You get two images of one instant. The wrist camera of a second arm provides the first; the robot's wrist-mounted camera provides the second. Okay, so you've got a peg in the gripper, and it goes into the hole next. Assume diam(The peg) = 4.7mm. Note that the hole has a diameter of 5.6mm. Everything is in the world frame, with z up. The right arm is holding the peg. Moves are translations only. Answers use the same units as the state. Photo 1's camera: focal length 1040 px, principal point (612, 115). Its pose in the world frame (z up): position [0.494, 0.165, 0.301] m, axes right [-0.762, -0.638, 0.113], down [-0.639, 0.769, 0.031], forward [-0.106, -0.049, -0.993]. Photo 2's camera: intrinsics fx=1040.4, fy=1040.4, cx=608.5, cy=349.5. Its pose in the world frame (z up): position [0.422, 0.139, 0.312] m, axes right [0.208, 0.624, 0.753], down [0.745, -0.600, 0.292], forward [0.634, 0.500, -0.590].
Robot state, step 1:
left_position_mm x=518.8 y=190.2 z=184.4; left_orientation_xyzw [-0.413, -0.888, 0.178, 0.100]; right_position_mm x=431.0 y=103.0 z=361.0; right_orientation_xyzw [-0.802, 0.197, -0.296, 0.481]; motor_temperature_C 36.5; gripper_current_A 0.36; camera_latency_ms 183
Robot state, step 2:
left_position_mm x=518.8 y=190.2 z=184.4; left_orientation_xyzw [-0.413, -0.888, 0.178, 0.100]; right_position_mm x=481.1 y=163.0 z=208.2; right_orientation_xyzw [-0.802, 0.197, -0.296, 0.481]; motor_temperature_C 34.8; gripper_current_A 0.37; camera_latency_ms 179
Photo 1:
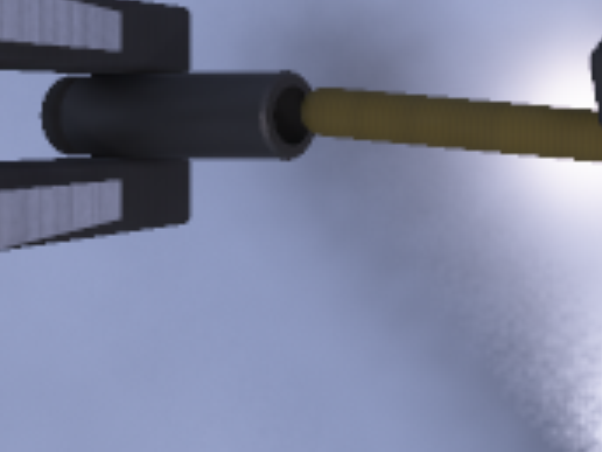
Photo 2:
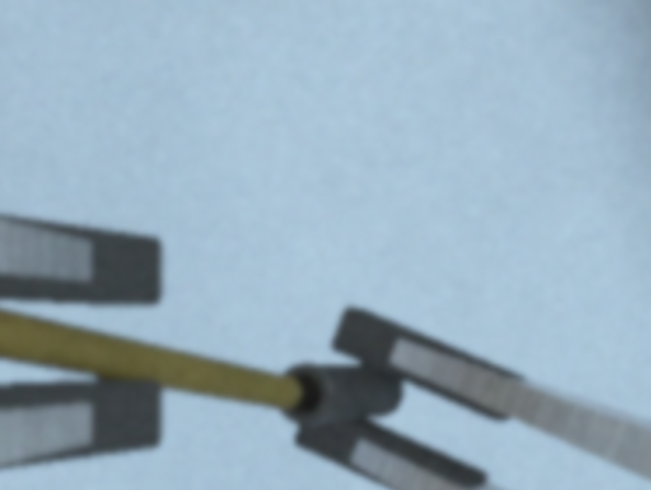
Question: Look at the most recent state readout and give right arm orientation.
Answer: [-0.802, 0.197, -0.296, 0.481]
